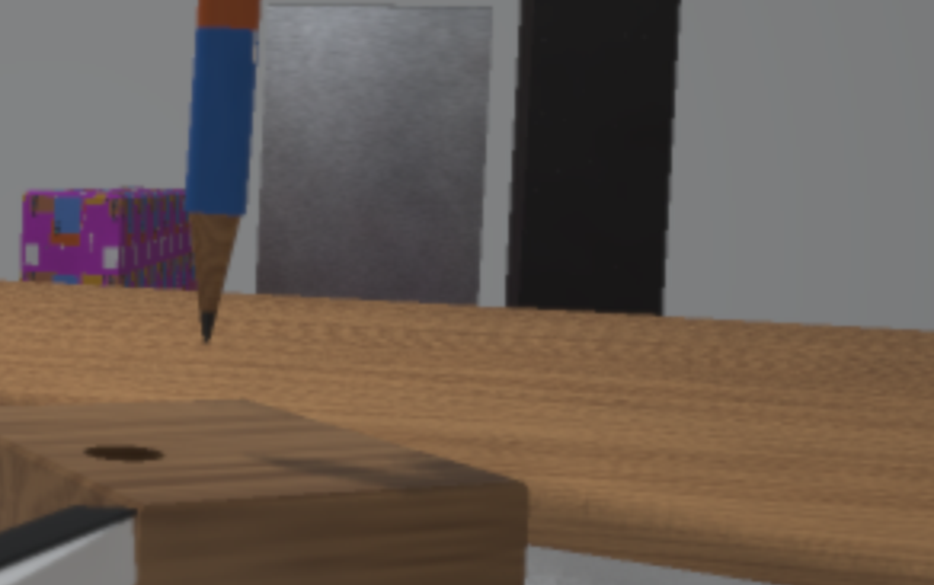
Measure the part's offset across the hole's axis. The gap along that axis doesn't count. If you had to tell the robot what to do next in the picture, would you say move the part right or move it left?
I'd say move it left.

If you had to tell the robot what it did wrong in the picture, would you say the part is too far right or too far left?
I'd say it's too far right.

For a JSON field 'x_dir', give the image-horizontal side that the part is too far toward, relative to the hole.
right

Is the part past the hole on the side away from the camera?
Yes

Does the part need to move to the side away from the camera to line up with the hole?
No

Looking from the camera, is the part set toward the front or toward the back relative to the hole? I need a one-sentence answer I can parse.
It is set toward the back.
